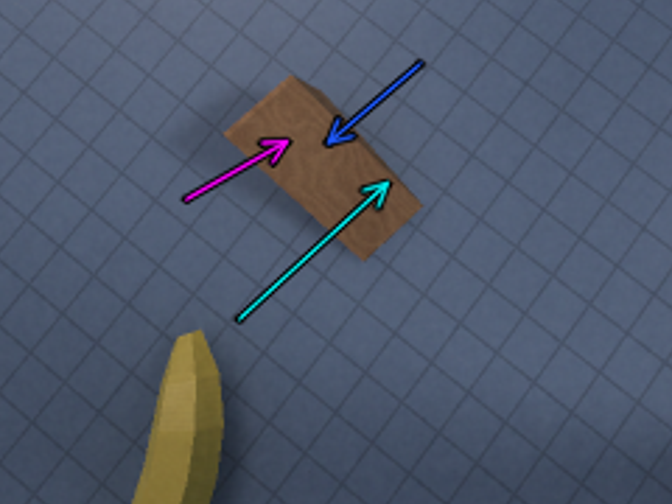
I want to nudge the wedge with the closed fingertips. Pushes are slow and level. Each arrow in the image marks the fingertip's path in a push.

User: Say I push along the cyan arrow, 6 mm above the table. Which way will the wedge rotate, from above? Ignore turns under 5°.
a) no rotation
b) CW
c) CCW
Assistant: c
